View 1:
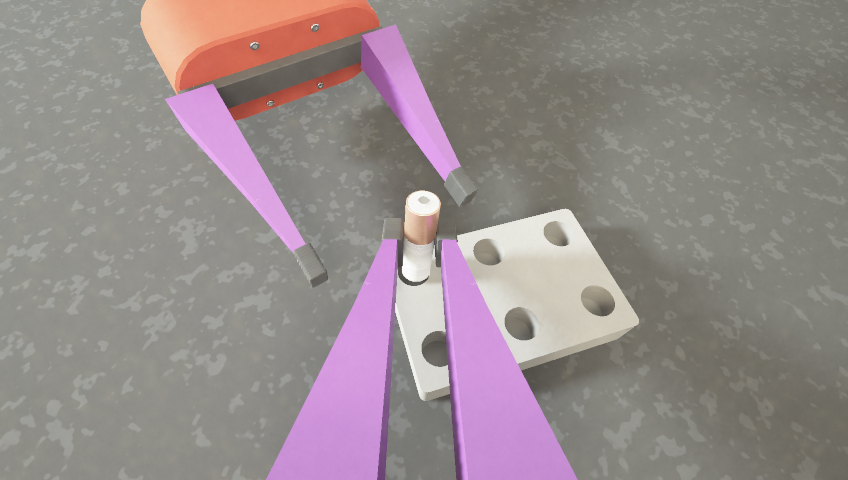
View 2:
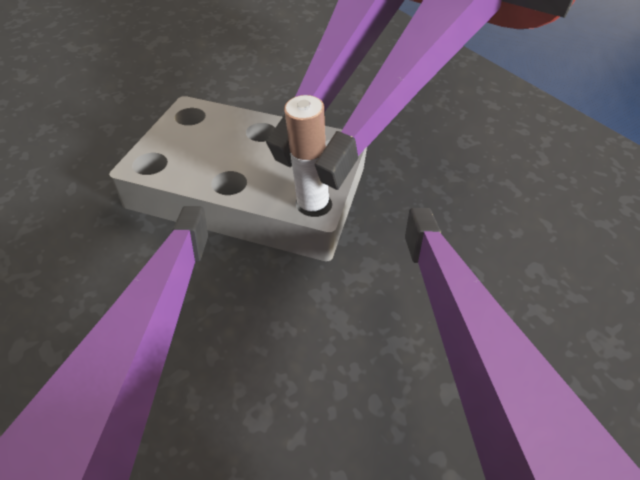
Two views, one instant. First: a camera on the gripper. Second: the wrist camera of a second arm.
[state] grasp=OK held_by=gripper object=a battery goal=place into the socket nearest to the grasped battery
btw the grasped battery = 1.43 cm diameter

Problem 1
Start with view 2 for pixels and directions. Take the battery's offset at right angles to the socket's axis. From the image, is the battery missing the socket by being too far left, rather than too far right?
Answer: Yes

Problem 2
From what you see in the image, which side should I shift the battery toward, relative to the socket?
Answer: The right

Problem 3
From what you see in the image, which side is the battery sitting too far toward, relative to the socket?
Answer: The left

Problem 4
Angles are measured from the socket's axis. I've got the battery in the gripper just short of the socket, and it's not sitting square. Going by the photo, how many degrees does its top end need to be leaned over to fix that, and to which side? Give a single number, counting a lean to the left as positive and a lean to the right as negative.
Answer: -6°

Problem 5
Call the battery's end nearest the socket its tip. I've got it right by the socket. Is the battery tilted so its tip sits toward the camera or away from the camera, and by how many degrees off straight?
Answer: Tip away from the camera, 3°

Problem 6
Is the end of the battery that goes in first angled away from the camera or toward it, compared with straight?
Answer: away

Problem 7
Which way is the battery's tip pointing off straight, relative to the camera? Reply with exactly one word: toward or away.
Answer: away
